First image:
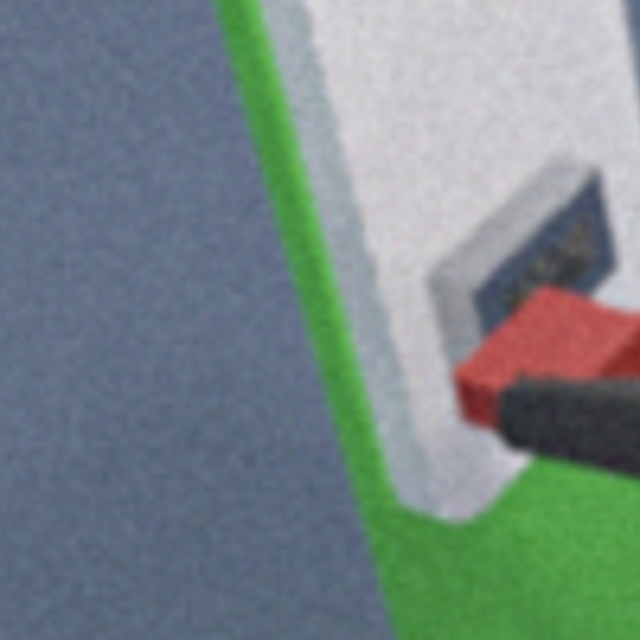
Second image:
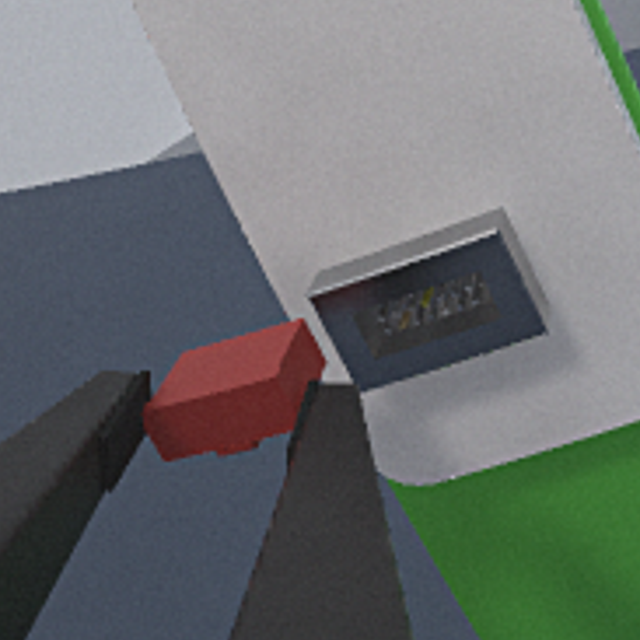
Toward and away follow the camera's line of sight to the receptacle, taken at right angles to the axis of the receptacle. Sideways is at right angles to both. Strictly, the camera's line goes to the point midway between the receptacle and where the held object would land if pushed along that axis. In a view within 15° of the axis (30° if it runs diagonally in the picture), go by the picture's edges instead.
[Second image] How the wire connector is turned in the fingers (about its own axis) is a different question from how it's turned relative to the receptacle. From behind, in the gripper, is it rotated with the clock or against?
against

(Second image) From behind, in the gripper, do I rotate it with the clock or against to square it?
with

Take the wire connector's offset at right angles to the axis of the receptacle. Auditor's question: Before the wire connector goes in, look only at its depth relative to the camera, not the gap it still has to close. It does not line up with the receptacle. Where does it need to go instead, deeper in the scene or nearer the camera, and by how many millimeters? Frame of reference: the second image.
Nearer the camera, 10.4 mm

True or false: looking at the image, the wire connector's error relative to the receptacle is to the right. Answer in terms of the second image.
False
